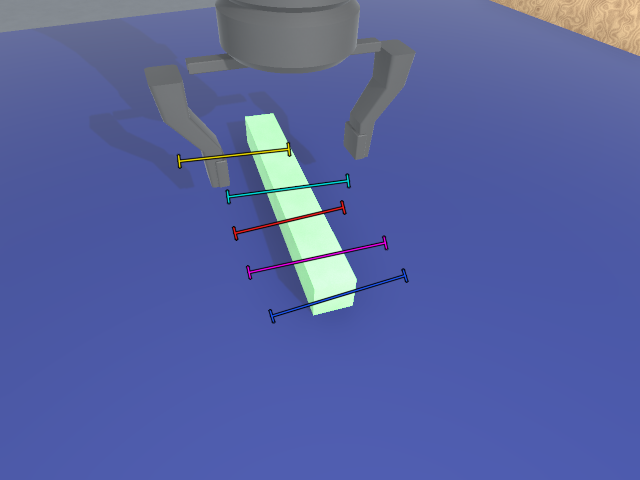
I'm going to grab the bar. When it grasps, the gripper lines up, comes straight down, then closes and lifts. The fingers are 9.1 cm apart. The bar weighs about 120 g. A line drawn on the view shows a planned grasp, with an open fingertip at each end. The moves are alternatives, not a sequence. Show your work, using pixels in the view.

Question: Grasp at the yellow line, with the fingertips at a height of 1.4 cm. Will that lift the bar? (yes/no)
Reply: Open fingertips: [179, 161] and [288, 149]
Way in: clear.
The fingers overlap it by 1.2 cm from their tips.
Width at the pads: 3.0 cm
Once gripped, the pads press on it head-on.
Weight: about 120 g
Center of mass: [289, 194], 6.0 cm horizontally from the middle of where it's gripped
The pads can hold that.
Answer: yes

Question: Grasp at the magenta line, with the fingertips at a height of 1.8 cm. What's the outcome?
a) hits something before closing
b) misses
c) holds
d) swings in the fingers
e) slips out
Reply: Open fingertips: [249, 272] and [385, 242]
Way in: clear.
The fingers overlap it by 0.8 cm from their tips.
Width at the pads: 2.5 cm
Once gripped, the pads press on it head-on.
Weight: about 120 g
Center of mass: [289, 194], 7.3 cm horizontally from the middle of where it's gripped
The pads can hold that.
Answer: c
